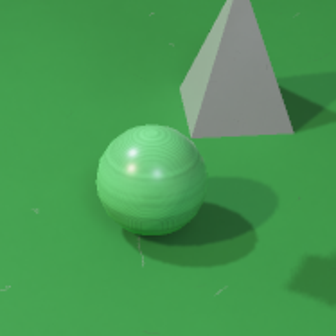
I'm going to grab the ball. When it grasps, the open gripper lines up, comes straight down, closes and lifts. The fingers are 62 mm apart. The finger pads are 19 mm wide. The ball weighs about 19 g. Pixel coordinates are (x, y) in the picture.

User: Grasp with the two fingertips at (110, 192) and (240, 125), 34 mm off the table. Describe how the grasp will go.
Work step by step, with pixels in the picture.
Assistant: Way in: clear.
The fingers overlap it by 5 mm from their tips.
They meet a corner or a slope.
That's too steep for friction to hold.
Answer: It slips out of the fingers as they lift.
